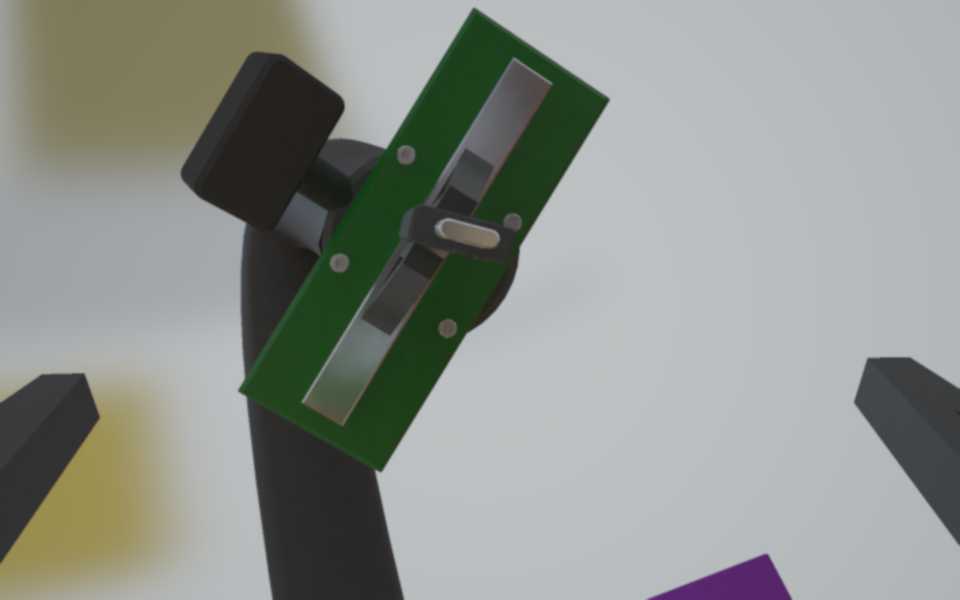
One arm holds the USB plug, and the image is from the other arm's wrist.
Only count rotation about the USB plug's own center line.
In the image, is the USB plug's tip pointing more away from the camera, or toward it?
Toward
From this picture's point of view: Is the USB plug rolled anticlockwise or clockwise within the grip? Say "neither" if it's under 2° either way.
Anticlockwise
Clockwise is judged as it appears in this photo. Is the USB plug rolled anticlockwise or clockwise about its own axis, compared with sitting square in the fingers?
Anticlockwise
